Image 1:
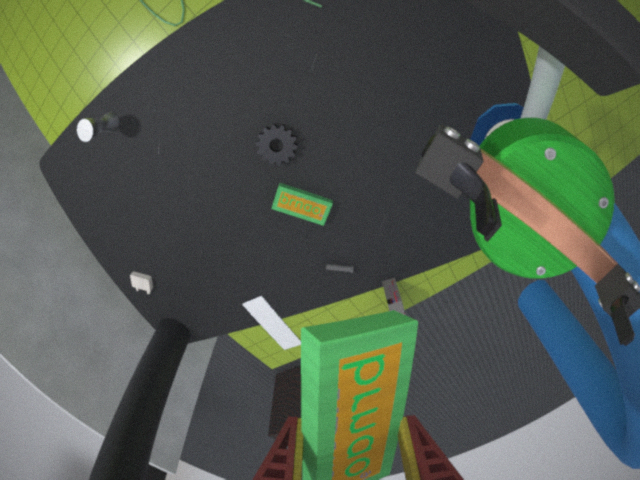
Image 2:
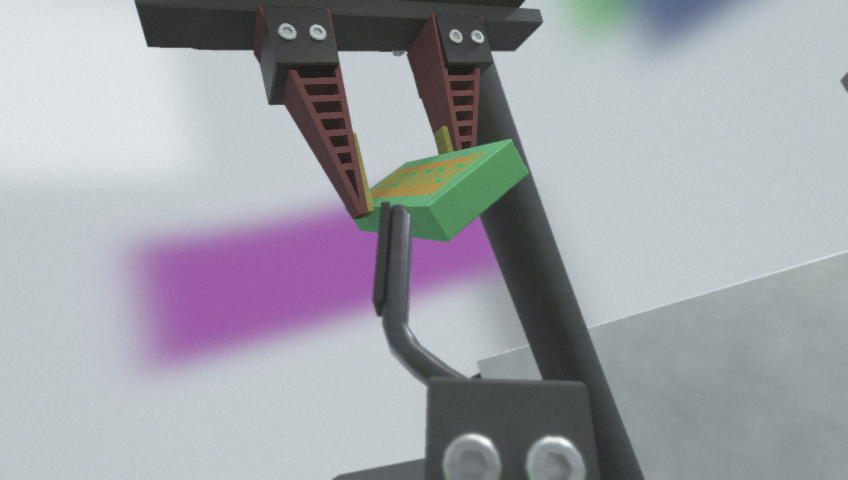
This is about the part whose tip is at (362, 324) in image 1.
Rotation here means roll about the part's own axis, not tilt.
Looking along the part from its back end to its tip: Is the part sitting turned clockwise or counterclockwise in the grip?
Clockwise
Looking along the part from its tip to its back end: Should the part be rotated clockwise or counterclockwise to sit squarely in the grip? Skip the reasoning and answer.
Clockwise
